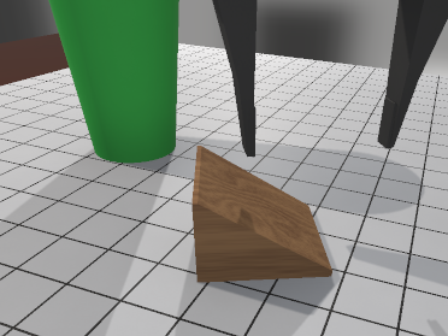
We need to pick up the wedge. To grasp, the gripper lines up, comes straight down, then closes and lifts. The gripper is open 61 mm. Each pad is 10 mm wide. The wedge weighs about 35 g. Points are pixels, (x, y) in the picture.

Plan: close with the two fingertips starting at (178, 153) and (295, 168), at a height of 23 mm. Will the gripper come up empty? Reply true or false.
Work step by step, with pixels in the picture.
Way in: clear.
Between the pads: nothing. They close 6 mm to the side of it.
Answer: true
